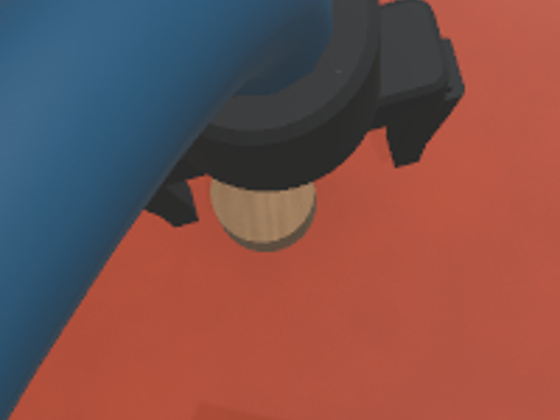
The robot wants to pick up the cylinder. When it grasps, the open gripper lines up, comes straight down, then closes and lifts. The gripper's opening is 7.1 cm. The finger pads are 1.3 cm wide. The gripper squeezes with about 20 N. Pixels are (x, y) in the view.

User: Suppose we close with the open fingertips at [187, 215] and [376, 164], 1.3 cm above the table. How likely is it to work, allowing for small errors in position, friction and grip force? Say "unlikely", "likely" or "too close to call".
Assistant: likely
